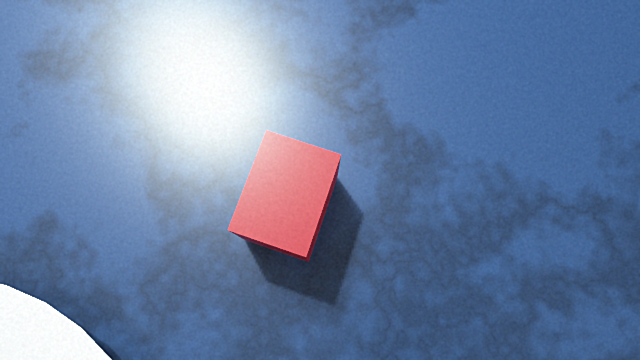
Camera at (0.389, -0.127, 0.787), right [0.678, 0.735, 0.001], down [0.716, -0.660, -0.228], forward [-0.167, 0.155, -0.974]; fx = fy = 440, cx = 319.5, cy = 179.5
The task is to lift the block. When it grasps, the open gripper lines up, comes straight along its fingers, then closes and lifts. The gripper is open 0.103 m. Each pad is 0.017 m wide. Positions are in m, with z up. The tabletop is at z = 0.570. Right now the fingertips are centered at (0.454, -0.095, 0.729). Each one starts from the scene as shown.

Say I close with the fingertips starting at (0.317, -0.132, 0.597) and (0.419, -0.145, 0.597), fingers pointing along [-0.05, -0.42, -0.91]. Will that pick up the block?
No

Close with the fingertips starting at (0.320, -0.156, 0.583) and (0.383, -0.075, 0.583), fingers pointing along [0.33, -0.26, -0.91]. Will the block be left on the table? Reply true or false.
false
